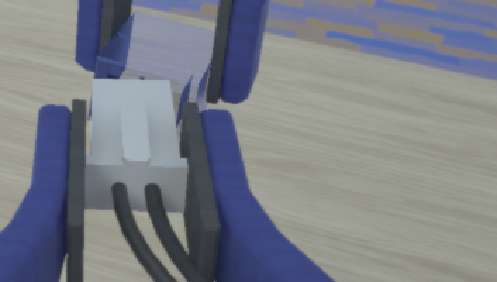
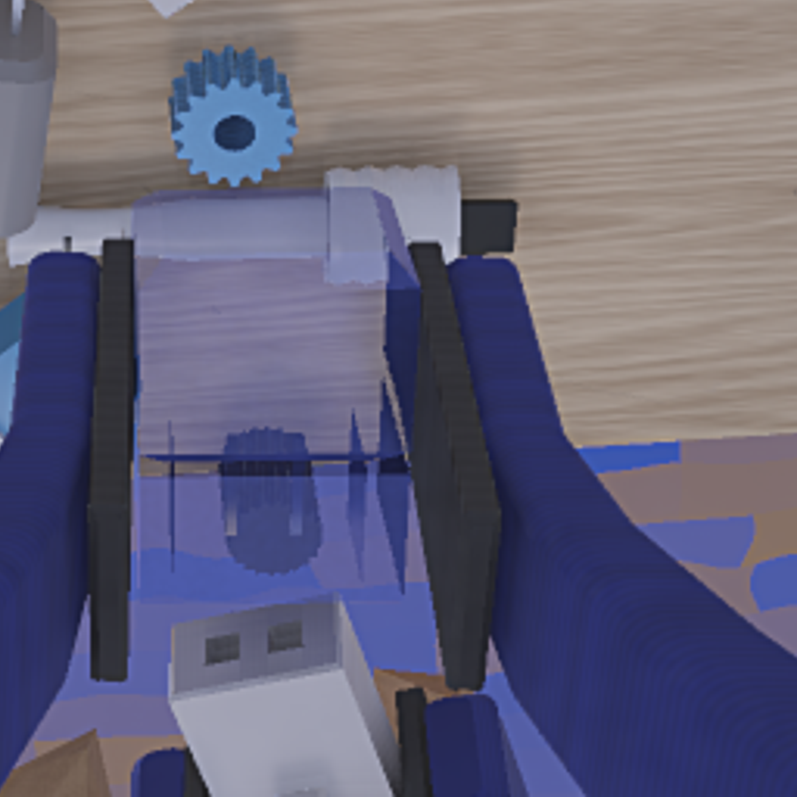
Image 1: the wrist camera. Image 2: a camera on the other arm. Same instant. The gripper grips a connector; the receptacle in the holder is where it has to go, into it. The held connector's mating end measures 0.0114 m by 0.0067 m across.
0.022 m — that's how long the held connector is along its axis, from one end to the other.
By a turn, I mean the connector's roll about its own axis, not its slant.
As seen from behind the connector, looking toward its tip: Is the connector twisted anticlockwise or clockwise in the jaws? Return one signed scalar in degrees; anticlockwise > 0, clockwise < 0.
0
